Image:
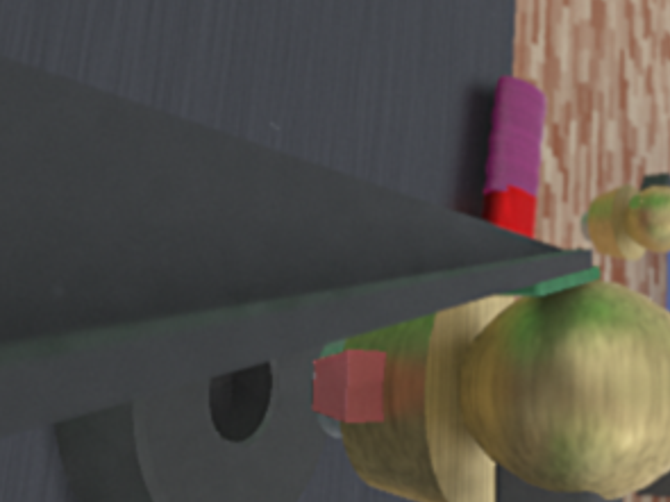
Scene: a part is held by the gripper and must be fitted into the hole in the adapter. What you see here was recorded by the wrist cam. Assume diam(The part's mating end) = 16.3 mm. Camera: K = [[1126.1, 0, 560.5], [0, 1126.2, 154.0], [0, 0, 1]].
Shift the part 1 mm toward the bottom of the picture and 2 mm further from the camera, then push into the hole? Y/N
Yes. It's already straight, so go ahead.
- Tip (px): [338, 385]
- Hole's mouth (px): [245, 387]
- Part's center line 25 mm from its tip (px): [479, 387]
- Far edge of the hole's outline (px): [276, 388]
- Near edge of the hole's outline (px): [212, 386]
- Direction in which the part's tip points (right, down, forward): [-0.94, 0.06, 0.33]
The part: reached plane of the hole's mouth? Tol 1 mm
No
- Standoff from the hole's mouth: 19 mm
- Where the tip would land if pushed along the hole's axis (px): [240, 382]
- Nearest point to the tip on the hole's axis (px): [343, 390]
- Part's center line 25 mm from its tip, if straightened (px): [479, 390]
